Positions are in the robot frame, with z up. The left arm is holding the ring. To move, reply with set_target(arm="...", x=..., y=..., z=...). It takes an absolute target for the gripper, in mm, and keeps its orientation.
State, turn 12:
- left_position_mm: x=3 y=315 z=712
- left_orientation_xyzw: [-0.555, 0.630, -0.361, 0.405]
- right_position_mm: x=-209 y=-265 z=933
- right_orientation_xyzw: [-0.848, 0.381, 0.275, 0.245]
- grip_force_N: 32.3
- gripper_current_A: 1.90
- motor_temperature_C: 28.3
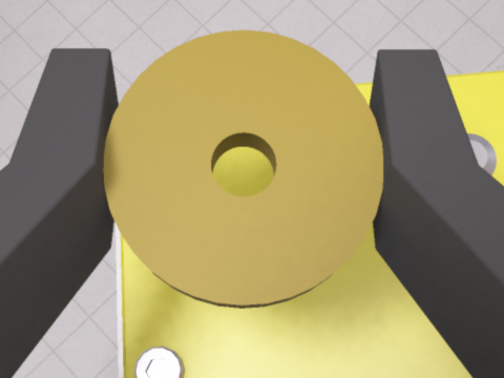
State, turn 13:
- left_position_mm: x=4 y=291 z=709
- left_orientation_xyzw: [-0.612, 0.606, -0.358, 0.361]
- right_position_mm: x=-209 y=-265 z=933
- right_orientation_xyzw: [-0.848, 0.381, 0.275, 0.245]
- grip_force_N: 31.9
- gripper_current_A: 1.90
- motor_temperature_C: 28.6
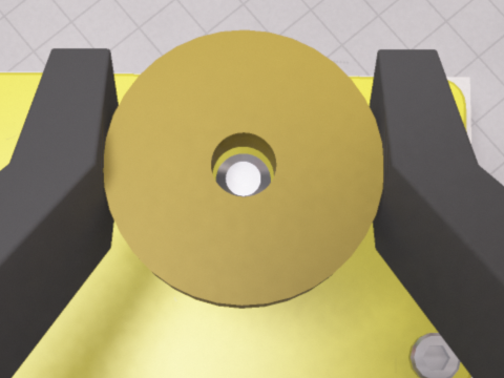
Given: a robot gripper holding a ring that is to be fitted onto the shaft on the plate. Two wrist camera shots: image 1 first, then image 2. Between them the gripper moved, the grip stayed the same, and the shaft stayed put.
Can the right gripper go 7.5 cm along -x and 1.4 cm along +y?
set_target(arm="right", x=-284, y=-251, z=933)

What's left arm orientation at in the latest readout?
[-0.612, 0.606, -0.358, 0.361]
